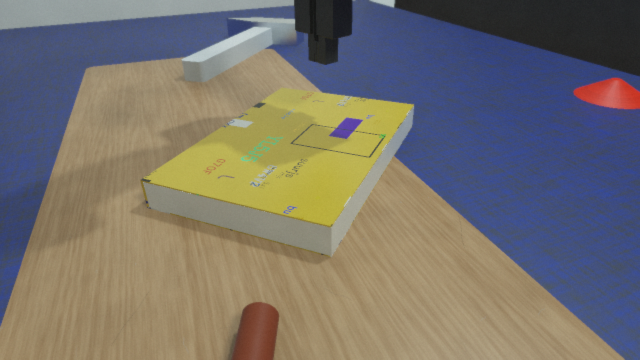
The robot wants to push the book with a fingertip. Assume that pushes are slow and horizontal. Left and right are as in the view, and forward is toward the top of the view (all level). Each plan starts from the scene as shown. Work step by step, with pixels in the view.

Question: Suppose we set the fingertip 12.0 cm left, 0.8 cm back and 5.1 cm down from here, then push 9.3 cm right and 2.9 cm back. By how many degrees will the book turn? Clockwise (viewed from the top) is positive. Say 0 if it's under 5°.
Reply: Center of mass: [299, 148]
Path: [175, 129] to [288, 143]
Looking along the push, its line passes 0.2 cm left of the center of mass.
That leaves almost no lever to turn it.
Answer: 0

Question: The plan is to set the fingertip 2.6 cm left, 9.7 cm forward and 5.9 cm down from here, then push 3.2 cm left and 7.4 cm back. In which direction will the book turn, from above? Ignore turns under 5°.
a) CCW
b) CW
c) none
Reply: Center of mass: [299, 148]
Path: [298, 93] to [257, 122]
Looking along the push, its line passes 6.2 cm right of the center of mass.
Pushing on the right turns it counterclockwise.
Answer: a
